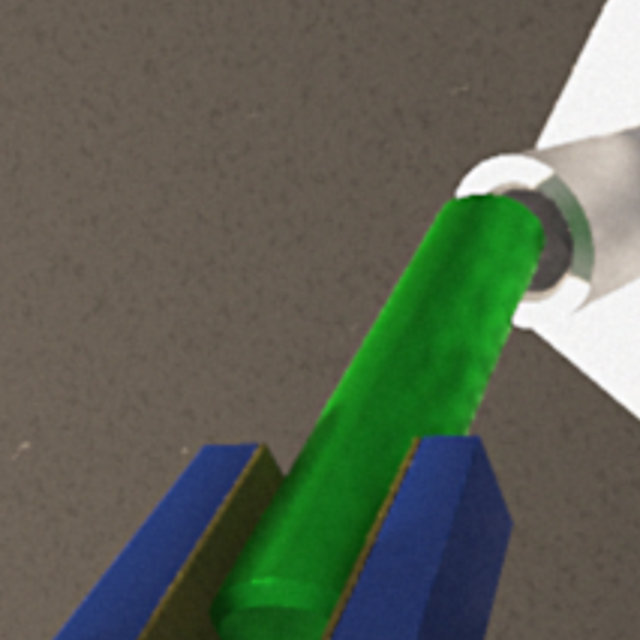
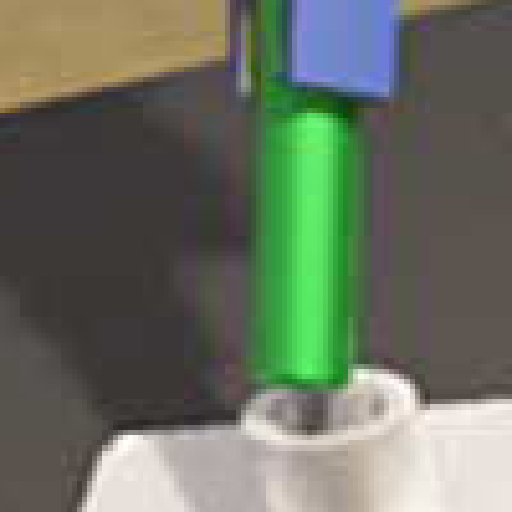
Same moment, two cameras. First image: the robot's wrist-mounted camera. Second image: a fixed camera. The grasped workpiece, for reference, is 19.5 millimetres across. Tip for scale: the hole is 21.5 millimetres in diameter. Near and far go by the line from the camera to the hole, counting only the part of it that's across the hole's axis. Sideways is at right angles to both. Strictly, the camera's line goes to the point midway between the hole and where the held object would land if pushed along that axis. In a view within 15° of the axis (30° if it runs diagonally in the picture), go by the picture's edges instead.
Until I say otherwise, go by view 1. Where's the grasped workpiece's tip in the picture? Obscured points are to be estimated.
(495, 226)

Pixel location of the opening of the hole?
(521, 242)

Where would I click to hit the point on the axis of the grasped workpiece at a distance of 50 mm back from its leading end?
(385, 447)

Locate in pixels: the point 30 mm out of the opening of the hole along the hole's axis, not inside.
(394, 290)

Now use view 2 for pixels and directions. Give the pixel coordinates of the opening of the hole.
(329, 407)

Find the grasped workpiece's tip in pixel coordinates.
(301, 388)

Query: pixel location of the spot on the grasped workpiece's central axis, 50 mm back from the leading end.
(308, 133)

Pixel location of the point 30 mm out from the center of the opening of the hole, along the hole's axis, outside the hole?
(294, 269)

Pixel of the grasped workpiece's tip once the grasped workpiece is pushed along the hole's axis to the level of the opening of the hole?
(308, 416)

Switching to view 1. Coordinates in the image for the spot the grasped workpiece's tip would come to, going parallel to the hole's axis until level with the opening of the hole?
(517, 218)

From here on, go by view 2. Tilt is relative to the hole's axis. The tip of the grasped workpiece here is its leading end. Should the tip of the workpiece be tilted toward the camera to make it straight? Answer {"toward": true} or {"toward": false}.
{"toward": false}

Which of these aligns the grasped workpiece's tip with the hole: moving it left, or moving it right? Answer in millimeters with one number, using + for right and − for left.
4.4

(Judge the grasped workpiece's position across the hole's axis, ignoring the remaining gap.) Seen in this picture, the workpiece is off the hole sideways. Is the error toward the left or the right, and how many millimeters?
Toward the left, 4.4 mm

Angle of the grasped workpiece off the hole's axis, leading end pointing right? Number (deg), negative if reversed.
-15.5

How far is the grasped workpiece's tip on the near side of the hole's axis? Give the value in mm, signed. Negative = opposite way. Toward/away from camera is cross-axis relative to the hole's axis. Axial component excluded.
2.1

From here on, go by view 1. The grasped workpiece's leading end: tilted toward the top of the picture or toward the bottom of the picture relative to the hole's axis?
up

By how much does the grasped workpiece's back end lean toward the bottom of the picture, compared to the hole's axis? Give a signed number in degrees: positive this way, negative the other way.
30.2

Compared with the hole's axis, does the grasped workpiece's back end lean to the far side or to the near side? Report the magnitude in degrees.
near side, 11.0°
